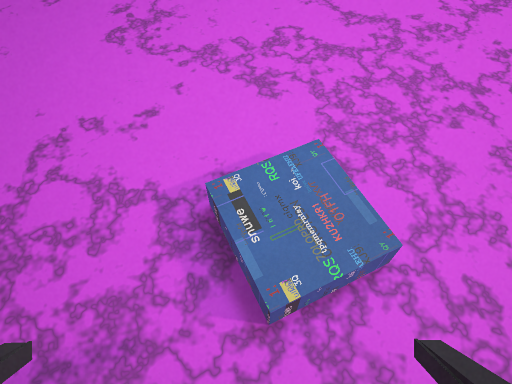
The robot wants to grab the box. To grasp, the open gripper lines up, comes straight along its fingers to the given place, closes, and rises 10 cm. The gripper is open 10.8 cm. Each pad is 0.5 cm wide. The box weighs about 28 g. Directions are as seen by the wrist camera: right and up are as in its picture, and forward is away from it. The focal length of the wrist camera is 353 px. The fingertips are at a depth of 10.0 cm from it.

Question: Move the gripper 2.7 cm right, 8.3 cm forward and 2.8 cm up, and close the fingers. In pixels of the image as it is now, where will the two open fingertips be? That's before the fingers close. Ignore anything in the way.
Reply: (185, 225) and (394, 223)

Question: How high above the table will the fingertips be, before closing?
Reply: 1.3 cm

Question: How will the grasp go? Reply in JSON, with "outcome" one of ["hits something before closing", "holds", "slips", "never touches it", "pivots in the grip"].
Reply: {"outcome": "holds"}

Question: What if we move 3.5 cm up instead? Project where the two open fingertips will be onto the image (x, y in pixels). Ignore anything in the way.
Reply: (32, 226) and (413, 223)
